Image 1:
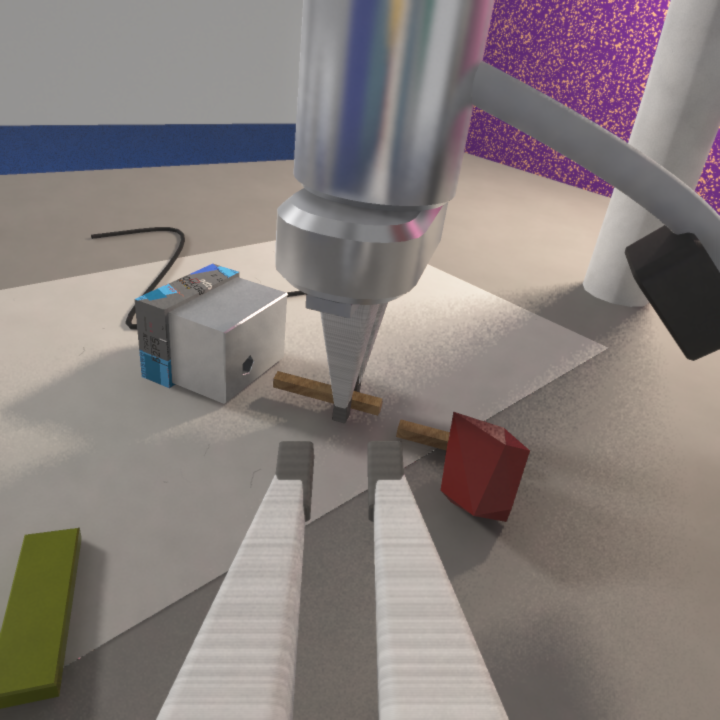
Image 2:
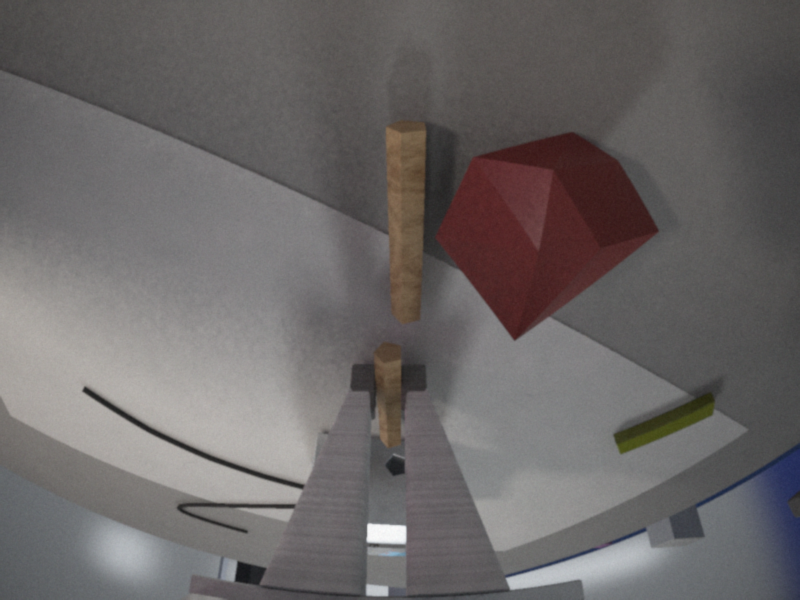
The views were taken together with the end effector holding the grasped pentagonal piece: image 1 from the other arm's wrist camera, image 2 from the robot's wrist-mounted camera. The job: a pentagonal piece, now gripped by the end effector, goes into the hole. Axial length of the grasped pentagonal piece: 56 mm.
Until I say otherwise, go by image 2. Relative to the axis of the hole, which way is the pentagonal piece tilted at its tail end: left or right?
left
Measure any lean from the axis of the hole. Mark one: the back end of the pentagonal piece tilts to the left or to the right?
left
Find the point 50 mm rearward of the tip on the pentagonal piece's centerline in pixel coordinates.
[389, 364]
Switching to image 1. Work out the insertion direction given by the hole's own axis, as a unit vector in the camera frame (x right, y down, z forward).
[-0.90, -0.31, 0.32]
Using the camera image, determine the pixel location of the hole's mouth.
[248, 365]
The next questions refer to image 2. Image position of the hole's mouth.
[397, 465]
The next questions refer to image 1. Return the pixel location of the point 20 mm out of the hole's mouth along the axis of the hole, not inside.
[281, 378]
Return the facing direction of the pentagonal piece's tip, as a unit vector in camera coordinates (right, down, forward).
[-0.95, -0.24, 0.19]
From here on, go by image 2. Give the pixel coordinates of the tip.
[391, 438]
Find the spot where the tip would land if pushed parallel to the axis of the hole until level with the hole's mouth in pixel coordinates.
[387, 453]
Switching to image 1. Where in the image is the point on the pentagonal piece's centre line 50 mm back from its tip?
[368, 404]
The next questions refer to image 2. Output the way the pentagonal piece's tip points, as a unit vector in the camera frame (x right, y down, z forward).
[0.00, 0.73, 0.68]
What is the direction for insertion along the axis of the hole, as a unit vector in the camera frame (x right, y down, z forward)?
[-0.16, 0.72, 0.67]
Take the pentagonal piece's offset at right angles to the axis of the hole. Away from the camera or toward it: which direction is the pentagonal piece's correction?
Toward the camera.
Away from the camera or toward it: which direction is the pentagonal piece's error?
Away from the camera.
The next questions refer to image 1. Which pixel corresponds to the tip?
[276, 379]
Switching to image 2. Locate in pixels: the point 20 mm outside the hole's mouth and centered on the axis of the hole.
[404, 445]
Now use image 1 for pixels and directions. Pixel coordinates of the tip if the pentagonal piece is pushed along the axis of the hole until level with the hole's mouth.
[252, 370]
